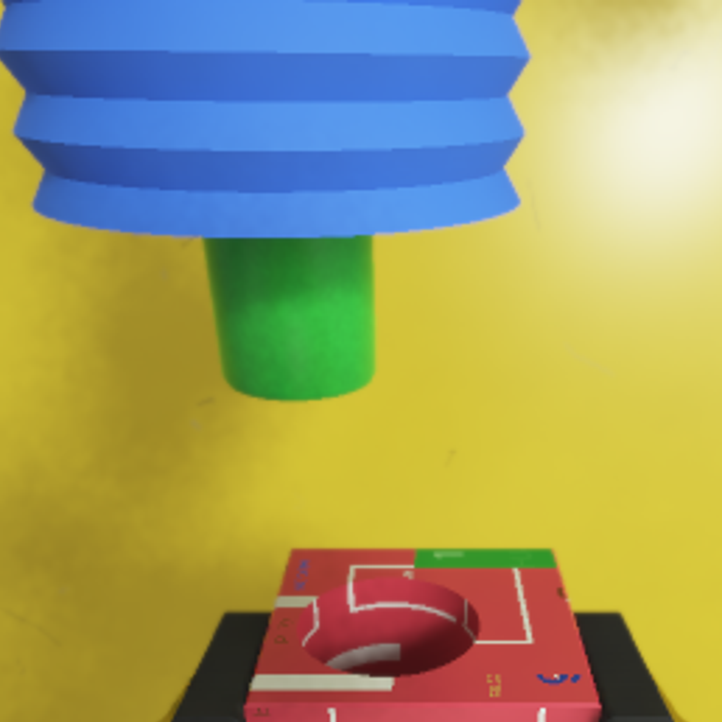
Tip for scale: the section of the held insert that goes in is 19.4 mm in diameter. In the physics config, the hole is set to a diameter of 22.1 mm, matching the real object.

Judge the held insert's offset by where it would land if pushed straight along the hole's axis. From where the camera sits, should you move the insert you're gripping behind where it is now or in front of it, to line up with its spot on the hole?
In front
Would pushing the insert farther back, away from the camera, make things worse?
Yes
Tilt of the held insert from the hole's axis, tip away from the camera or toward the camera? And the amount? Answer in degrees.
Away, 2°
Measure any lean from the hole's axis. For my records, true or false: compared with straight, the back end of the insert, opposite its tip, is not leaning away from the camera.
True
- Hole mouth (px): (388, 622)
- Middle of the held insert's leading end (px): (300, 376)
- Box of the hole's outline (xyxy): [296, 578, 479, 676]
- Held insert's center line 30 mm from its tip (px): (274, 75)
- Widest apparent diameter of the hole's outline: 183 px
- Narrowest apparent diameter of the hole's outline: 99 px
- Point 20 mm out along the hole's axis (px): (383, 462)
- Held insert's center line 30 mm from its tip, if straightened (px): (273, 76)
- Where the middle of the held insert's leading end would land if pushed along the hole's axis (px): (315, 539)
